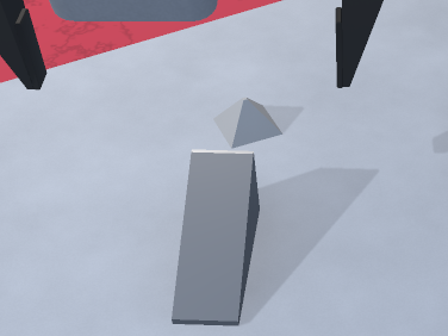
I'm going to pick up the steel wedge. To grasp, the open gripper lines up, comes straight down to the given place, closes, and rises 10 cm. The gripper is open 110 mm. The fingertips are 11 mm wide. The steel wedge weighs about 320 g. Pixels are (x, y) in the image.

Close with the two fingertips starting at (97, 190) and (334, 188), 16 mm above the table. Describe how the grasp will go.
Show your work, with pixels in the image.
Way in: clear.
The fingers overlap it by 19 mm from their tips.
Width at the pads: 27 mm
Once gripped, the pads press on it head-on.
Weight: about 320 g
Center of mass: (219, 227), 24 mm horizontally from the middle of where it's gripped
The pads can hold that.
Answer: It's held firmly, and lifts cleanly.
